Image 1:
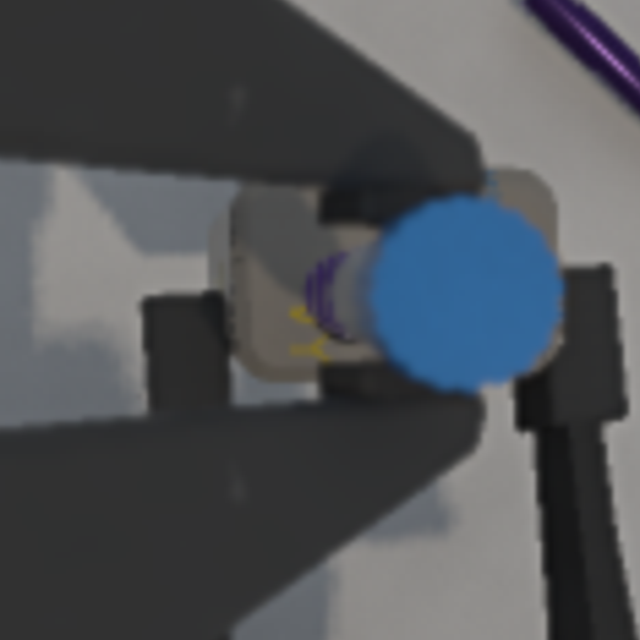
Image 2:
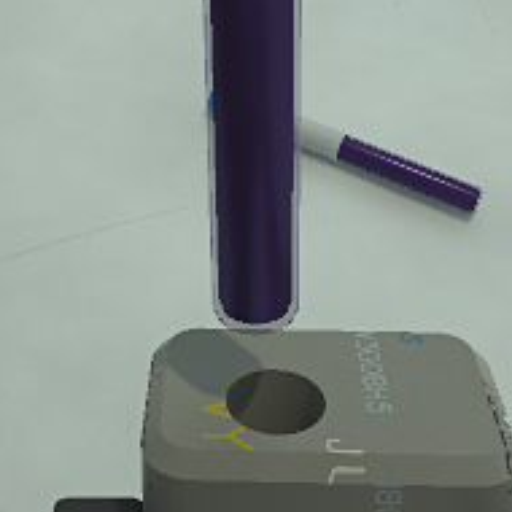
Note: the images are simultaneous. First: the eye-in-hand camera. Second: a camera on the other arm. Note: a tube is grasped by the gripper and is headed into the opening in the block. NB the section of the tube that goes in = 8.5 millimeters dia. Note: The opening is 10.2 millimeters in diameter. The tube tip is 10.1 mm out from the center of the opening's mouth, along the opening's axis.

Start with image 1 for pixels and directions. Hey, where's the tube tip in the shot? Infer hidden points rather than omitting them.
[343, 293]

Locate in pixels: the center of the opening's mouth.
[353, 299]

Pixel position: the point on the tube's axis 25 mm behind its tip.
[364, 293]

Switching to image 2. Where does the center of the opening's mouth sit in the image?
[275, 400]

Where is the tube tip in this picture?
[255, 312]

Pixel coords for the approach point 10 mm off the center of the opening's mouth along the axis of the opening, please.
[278, 317]

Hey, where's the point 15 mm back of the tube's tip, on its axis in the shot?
[254, 174]

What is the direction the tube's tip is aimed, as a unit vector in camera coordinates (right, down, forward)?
[0.03, 0.93, 0.38]

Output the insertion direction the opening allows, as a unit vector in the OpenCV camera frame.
[0.00, 0.93, 0.38]

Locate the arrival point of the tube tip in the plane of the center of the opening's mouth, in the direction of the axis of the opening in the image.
[253, 396]

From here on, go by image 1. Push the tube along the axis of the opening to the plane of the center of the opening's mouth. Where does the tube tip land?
[333, 293]

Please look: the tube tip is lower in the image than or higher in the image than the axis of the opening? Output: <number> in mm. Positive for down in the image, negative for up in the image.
-0.6

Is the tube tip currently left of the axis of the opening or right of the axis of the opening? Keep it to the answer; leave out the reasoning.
left

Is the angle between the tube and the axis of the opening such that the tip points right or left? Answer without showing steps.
right

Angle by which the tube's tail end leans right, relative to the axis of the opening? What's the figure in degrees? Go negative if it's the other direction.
-2

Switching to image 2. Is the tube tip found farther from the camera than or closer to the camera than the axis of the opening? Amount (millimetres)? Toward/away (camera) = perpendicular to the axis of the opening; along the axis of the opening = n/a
0.6 mm farther

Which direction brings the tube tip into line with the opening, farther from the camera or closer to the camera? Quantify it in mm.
0.6 mm closer
